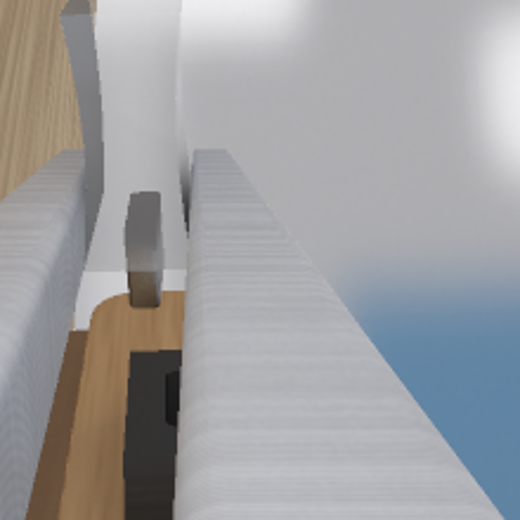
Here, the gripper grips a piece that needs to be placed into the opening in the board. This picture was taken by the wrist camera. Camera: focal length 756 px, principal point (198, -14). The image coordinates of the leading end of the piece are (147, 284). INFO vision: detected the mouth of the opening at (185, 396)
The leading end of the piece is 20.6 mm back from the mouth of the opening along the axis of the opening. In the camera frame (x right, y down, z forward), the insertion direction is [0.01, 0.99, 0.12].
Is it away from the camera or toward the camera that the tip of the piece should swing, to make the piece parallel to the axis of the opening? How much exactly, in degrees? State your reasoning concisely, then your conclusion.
If it were straight, the piece would be seen about 62° from end-on
It's seen about 54° from end-on
Its tail end leans 62 - 54 = 8° toward the camera, so its tip points away from the camera
=> 8° toward

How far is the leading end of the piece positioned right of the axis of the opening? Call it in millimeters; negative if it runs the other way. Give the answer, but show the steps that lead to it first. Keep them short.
Tip at (147, 284), opening at (185, 396)
Gap along the axis ≈ 20.6 mm
Pushed straight in, it lands at (150, 397)
Its miss has a component of 35.1 px left
Scale that way ≈ 5.82 px/mm
Offset = 35.1 / 5.82 = 6.0 mm
=> -6.0

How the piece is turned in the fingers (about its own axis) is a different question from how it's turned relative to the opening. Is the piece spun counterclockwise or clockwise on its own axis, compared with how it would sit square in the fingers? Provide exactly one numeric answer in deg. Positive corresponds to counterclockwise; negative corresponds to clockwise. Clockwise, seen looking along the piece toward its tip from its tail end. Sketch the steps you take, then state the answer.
Across its tip, its midline runs from (133, 284) to (162, 284)
Square in the fingers, that would run from (133, 284) to (162, 284)
So it's rolled about 0°
=> 0

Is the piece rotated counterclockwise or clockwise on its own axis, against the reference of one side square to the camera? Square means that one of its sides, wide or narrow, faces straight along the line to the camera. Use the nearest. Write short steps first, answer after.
Across its tip, its midline runs from (133, 284) to (162, 284)
Square to the camera, that would run from (133, 286) to (162, 283)
So it's rolled about 7° clockwise
=> Clockwise

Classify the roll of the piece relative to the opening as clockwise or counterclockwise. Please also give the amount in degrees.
4° clockwise

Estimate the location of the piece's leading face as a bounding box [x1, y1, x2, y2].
[130, 262, 164, 308]

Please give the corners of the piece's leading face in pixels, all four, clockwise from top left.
(136, 263), (164, 262), (159, 307), (130, 308)

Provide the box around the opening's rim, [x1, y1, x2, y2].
[165, 370, 207, 426]

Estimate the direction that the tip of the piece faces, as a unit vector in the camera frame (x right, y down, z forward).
[0.04, 0.96, 0.26]

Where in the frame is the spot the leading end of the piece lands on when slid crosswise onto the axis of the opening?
(183, 283)

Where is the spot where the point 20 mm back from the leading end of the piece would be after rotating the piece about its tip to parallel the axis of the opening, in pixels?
(145, 170)
